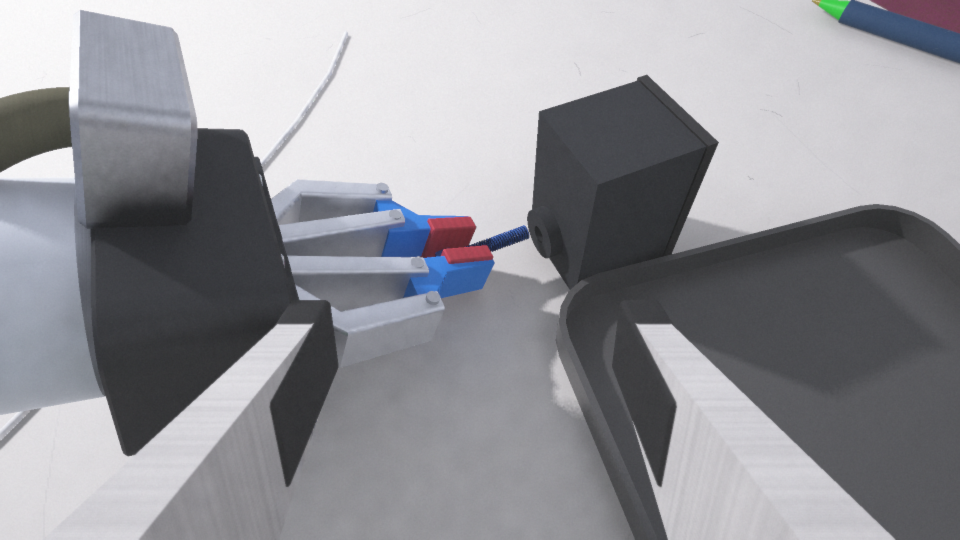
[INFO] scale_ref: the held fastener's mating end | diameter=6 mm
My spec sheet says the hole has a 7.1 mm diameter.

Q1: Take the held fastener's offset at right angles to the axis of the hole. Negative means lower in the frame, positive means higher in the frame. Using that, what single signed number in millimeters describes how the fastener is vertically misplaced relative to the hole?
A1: +2.6 mm

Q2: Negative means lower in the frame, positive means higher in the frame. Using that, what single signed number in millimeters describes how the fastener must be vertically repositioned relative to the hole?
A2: -2.6 mm
